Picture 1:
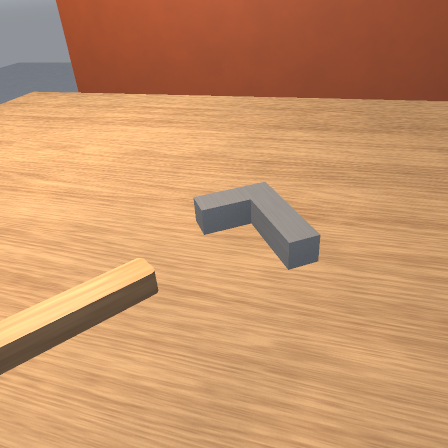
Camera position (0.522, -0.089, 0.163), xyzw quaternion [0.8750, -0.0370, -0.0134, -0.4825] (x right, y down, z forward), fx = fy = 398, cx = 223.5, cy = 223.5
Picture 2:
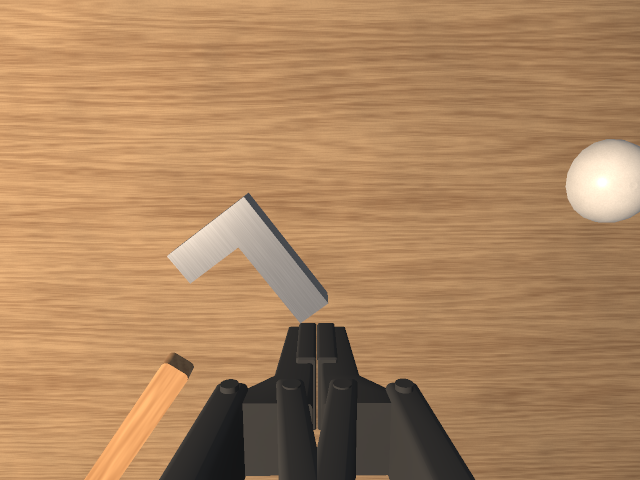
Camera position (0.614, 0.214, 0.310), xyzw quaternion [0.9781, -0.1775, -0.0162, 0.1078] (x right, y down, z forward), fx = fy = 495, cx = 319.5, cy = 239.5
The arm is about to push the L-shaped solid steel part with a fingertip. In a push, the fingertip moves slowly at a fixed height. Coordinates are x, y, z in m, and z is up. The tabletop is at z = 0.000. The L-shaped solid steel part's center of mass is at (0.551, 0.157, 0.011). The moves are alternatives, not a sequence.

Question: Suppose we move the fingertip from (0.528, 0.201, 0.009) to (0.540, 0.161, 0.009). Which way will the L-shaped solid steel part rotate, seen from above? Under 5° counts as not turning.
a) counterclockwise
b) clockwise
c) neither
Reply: a

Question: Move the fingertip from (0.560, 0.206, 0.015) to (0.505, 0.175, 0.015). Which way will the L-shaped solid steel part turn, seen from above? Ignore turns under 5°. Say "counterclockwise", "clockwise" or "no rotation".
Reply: counterclockwise

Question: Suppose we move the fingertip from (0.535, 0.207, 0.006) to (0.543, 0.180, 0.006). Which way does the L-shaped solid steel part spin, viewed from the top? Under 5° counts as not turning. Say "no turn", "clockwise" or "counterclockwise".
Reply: no turn

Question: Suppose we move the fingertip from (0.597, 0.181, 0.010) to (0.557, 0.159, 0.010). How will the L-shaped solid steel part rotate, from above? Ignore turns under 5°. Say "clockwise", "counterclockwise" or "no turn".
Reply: no turn

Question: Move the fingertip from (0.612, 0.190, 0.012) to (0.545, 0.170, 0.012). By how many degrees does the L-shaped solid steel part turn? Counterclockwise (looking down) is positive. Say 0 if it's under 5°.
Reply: 34

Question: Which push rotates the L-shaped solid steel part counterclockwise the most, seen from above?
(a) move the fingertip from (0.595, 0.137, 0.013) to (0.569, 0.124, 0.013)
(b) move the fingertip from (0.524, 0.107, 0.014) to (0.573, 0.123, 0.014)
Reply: (b)

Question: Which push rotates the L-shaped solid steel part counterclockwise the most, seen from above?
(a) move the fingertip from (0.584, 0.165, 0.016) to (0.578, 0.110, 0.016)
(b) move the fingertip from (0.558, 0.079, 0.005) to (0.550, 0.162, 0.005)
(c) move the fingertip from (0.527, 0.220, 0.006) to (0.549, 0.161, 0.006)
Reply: (b)

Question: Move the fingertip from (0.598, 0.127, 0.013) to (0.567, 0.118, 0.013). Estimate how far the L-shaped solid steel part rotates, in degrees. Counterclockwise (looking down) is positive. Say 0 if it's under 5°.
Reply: -24

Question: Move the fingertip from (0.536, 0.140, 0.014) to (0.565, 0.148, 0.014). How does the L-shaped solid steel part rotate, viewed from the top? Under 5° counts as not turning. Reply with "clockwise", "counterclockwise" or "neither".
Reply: counterclockwise
